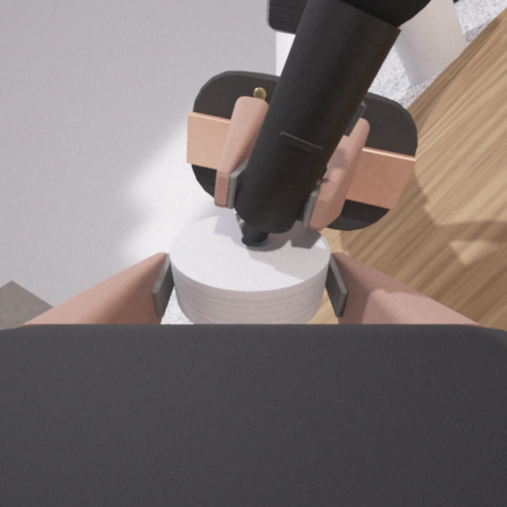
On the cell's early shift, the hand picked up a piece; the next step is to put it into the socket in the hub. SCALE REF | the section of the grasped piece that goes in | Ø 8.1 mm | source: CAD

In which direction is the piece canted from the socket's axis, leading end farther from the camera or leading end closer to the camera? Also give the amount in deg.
Farther, 14°
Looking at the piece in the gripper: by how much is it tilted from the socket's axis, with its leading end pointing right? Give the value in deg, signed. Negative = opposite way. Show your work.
Leading end at [254, 233]
50 mm back along its center line: [343, 38]
If it were straight, that would be at [257, 22]
The difference has a component of 81.1 px right
At about 5.06 px/mm, that's 81.1 / 5.06 = 16.0 mm
Its tail end leans asin(16.0 / 50) = 19° that way, so its leading end points left
=> -19
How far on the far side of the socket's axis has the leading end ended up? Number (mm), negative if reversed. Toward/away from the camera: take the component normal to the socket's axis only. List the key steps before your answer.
Leading end at [254, 233], socket at [255, 239]
Gap along the axis ≈ 3.3 mm
Pushed straight in, it lands at [253, 243]
Its miss has a component of 3.5 px closer to the camera
Scale that way ≈ 1.53 px/mm
Offset = 3.5 / 1.53 = 2.3 mm
=> -2.3
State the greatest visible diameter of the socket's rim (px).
29 px
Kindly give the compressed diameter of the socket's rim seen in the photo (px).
14 px
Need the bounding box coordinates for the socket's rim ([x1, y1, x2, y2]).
[241, 233, 270, 247]
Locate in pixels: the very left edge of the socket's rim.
[241, 239]
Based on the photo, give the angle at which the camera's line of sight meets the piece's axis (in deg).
52°
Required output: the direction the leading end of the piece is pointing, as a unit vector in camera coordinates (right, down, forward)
[-0.32, 0.68, 0.66]
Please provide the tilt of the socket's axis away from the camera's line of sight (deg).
62°
